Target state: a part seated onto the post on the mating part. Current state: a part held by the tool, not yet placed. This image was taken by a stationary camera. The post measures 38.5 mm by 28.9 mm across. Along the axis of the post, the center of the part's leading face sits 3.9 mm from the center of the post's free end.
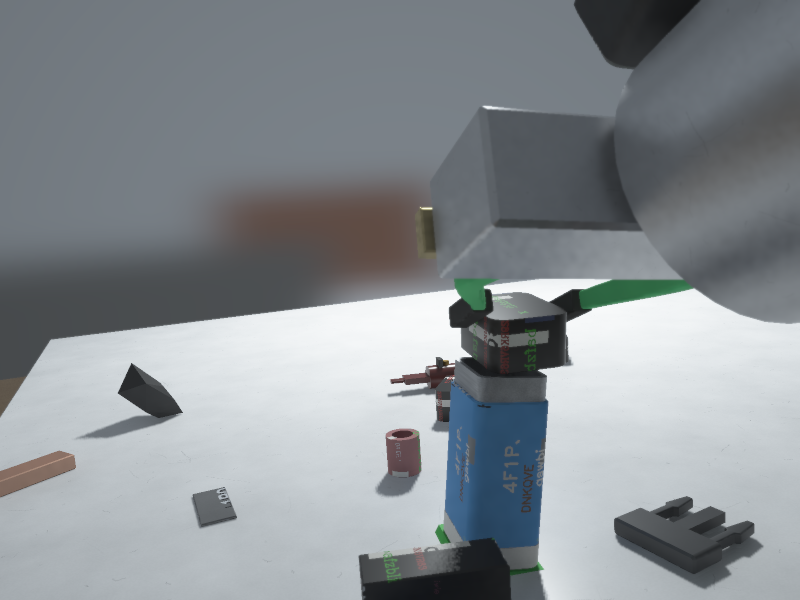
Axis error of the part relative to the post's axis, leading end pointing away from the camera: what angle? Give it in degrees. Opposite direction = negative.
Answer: 7.2
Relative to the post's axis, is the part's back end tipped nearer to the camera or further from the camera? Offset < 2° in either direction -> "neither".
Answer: Nearer
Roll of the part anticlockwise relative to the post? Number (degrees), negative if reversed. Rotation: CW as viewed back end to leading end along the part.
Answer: 3.9
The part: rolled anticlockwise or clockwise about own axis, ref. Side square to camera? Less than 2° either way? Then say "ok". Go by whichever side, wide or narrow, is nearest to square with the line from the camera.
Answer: Anticlockwise
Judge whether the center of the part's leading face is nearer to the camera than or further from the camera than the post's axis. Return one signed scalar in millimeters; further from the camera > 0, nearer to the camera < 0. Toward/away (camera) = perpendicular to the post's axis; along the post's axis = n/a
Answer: 8.0
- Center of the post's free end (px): (498, 366)
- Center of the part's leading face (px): (510, 354)
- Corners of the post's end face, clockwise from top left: (452, 357), (514, 357), (550, 377), (480, 378)
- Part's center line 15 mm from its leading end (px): (510, 320)
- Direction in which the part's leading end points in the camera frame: [0.03, 0.97, 0.24]
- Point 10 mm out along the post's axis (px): (500, 343)
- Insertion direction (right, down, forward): [-0.04, 0.99, 0.12]
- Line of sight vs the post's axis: 77.7°
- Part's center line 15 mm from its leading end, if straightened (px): (512, 320)
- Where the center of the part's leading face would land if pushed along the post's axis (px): (510, 363)
